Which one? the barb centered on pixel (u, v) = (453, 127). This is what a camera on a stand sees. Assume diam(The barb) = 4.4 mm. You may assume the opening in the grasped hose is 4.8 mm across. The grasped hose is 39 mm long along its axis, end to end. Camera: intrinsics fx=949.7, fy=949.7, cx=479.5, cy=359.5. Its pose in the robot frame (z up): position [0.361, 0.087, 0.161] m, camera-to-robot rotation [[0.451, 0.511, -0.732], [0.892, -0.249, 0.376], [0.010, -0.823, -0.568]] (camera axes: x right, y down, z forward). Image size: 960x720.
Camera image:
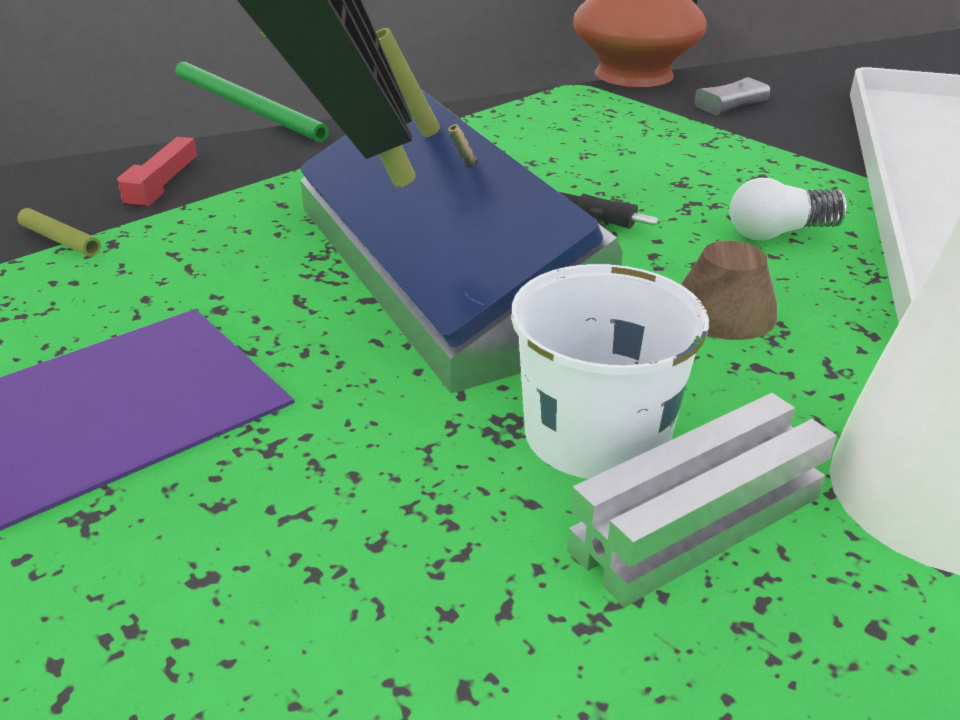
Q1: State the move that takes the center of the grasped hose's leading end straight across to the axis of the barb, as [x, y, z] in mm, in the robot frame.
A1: [-22.9, 22.6, 11.2]
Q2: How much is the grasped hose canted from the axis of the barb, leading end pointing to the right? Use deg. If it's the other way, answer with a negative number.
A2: -4
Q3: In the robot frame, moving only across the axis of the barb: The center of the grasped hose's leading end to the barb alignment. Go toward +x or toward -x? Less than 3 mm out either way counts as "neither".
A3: -x
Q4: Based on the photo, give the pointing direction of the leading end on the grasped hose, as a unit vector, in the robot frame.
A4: [-0.03, 0.38, -0.92]
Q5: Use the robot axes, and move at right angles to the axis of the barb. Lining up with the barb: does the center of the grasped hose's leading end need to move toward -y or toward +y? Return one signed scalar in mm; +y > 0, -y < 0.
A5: 22.6
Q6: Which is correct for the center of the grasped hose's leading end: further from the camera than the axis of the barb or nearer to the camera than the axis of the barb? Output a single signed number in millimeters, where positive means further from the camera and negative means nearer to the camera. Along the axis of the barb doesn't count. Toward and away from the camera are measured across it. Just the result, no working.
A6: -27.3
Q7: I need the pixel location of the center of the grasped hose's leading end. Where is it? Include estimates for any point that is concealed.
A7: (404, 179)
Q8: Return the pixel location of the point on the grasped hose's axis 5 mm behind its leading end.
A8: (398, 165)
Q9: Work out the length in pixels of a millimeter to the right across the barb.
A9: 3.2
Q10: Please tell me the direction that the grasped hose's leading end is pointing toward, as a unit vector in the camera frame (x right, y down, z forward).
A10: [0.32, 0.65, 0.69]
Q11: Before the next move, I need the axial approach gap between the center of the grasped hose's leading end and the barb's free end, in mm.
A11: 8.7 mm
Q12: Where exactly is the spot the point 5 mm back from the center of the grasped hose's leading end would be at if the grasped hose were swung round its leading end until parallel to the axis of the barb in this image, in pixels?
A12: (397, 166)
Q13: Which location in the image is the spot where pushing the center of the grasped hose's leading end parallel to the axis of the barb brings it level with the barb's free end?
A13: (417, 201)
